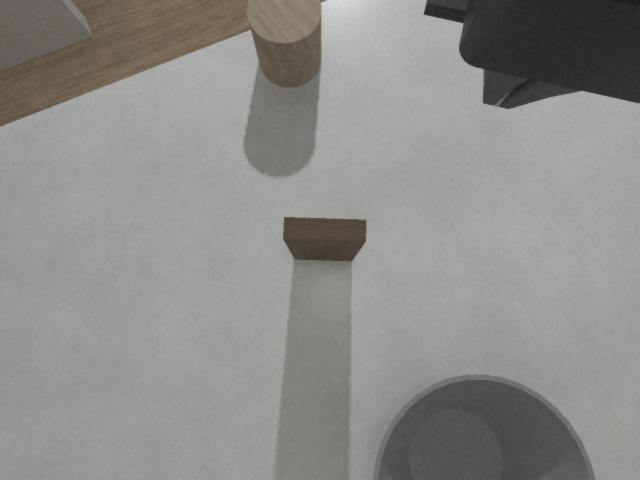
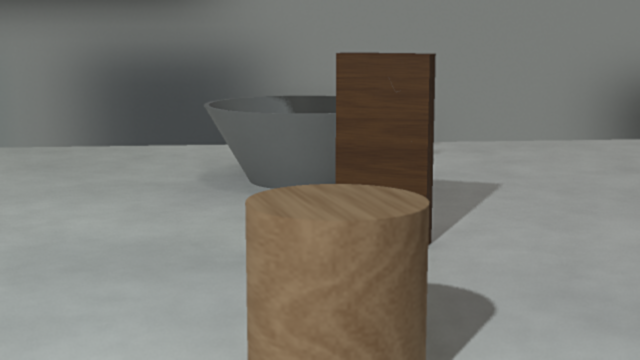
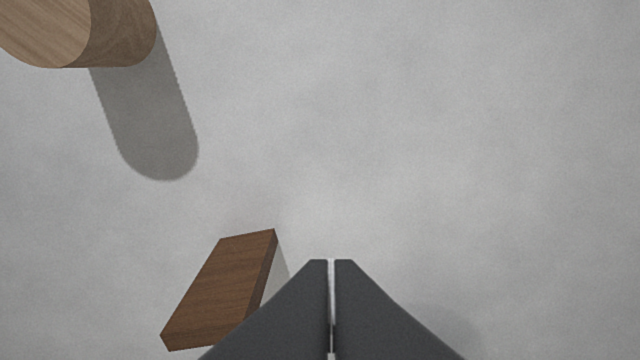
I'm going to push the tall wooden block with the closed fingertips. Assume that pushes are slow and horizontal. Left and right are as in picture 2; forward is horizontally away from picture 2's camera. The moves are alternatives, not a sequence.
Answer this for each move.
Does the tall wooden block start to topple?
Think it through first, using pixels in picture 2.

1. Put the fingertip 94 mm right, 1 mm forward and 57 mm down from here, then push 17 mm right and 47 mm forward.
Center of mass: (384, 149)
Path: (368, 81) to (395, 75)
The push is 89 mm up, and the edge of the base is 7 mm past the center of mass.
Tipping takes table friction over about 0.1, and most tables have more.
Answer: Yes.

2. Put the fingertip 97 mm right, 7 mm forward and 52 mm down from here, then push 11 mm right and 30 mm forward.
Center of mass: (384, 149)
Path: (373, 72) to (390, 69)
The push is 94 mm up, and the edge of the base is 7 mm past the center of mass.
Tipping takes table friction over about 0.1, and most tables have more.
Answer: Yes.
